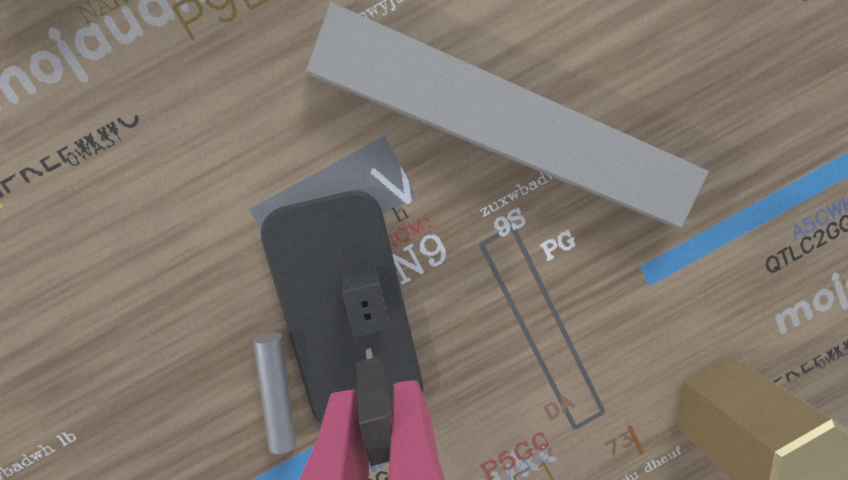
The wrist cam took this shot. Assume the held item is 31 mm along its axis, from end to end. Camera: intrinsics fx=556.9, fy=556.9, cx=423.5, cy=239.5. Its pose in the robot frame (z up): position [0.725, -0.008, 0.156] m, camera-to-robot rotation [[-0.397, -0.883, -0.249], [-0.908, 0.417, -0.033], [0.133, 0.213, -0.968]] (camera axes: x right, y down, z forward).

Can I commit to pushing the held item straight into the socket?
Yes. It's lined up and straight, so slide it straight in.
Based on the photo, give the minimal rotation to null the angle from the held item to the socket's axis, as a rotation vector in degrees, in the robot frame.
[0, 0, 0]
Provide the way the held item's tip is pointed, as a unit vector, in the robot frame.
[0.00, 0.00, -1.00]
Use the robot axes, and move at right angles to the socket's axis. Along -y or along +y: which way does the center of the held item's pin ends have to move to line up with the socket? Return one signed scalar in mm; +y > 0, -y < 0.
0
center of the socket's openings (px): (366, 311)
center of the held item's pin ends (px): (370, 358)
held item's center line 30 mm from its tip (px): (378, 440)
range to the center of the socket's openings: 14.6 cm
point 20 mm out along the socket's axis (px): (369, 341)
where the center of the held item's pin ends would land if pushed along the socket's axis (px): (366, 311)
